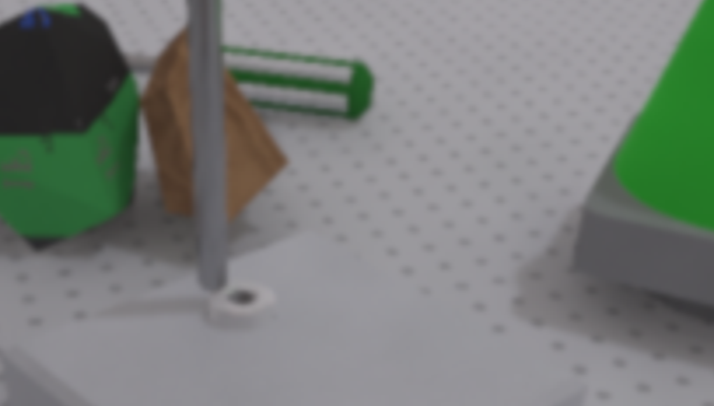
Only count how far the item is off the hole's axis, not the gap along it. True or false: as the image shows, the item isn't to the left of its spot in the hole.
False

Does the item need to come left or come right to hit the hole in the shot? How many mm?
Right, 4.7 mm

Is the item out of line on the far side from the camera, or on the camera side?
On the far side from the camera, 3.0 mm.

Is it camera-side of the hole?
No.

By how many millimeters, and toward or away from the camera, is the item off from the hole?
3.0 mm away from the camera.
